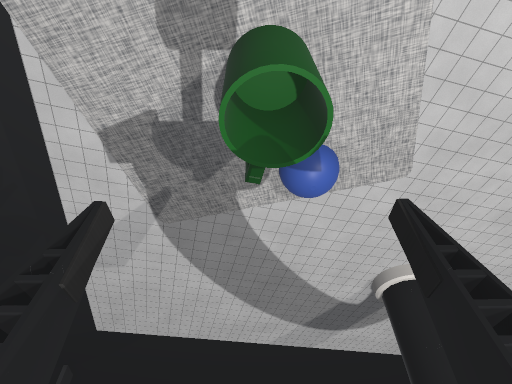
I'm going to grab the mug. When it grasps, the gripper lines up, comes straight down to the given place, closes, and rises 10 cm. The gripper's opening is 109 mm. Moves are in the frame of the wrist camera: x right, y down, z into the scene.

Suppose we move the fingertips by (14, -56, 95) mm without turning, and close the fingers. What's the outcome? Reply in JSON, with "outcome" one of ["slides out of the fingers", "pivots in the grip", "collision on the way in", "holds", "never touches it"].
{"outcome": "holds"}

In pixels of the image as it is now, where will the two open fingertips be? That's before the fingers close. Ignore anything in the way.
(196, 123) and (349, 123)

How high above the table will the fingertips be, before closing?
57 mm
